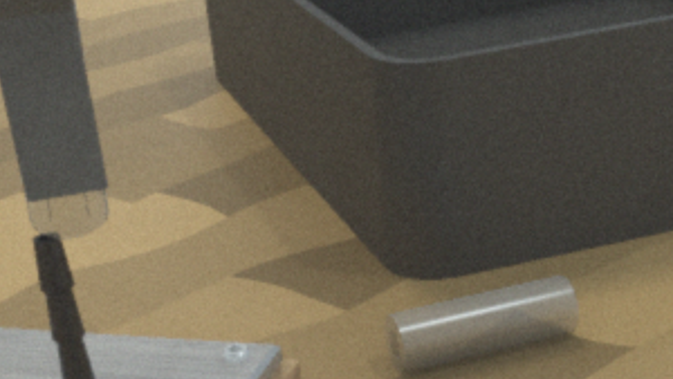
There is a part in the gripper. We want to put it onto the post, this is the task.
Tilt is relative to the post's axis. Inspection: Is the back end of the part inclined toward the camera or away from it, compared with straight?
The back end is inclined 15° toward the camera.
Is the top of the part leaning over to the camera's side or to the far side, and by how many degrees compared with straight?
To the camera's side, 15 degrees.
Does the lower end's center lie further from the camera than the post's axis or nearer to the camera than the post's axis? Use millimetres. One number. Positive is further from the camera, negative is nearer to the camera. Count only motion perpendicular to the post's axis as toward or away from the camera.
2
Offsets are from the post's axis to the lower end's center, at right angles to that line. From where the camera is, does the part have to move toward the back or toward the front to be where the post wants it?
front
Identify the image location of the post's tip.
(46, 237)
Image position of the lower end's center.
(69, 216)
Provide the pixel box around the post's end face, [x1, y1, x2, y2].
[32, 232, 60, 242]
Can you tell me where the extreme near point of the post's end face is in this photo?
(47, 242)
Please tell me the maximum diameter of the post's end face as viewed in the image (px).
28 px
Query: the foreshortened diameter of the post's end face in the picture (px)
10 px
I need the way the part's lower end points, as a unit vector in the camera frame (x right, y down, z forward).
[0.01, 0.66, 0.75]
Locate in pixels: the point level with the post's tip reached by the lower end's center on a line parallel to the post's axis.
(71, 226)
